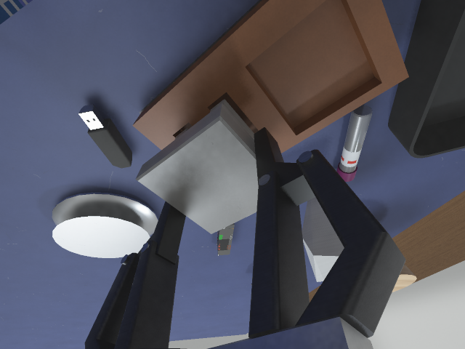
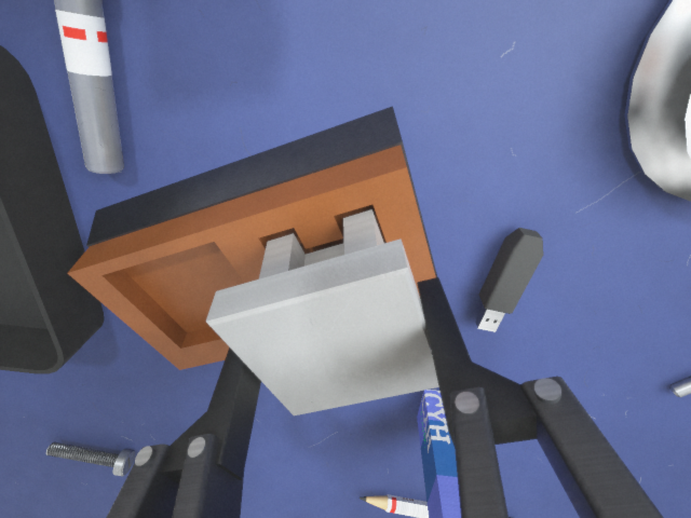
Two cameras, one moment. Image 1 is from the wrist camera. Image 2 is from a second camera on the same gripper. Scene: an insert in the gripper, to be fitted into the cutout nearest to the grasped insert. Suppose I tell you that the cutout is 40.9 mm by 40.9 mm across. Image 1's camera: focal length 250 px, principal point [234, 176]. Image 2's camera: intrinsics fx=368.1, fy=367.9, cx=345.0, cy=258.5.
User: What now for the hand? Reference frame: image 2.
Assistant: It's lined up and straight, so slide it straight in.
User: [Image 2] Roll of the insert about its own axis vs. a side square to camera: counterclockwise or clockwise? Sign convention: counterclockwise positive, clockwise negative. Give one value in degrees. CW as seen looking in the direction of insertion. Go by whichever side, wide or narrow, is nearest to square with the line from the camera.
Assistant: 19.8
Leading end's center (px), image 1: [220, 141]
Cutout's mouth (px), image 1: [222, 140]
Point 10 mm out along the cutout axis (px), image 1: [221, 149]
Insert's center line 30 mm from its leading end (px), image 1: [216, 174]
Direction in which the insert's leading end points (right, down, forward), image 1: [0.03, -0.65, 0.76]
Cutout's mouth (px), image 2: [335, 265]
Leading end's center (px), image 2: [337, 265]
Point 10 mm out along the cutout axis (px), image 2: [334, 284]
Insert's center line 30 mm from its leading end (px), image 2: [338, 331]
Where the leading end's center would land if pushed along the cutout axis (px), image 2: [337, 264]
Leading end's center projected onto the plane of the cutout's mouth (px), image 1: [221, 141]
